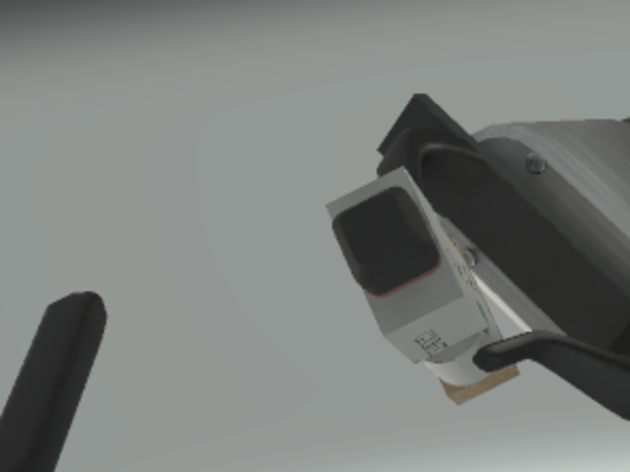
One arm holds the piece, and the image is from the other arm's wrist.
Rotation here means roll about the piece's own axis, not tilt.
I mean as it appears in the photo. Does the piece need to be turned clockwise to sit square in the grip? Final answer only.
no
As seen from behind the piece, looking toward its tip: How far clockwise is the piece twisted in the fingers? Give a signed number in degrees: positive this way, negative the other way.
-18.8
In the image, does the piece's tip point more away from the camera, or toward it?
toward
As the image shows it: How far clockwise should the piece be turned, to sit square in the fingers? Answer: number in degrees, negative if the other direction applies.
-18.8
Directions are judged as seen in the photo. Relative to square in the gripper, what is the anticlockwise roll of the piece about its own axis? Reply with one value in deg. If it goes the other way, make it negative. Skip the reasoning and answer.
-18.8
